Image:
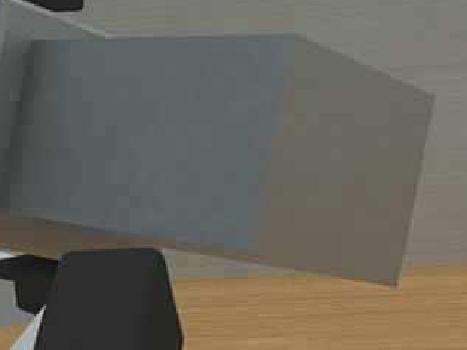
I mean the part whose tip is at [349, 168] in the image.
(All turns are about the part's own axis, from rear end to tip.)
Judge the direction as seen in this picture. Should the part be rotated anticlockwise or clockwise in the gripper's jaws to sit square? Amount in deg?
20° anticlockwise
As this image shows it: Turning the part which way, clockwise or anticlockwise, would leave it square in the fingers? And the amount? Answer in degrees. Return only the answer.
20° anticlockwise
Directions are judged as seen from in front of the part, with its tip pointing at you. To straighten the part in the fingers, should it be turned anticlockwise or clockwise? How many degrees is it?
20° anticlockwise
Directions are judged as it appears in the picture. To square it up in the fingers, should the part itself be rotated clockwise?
no
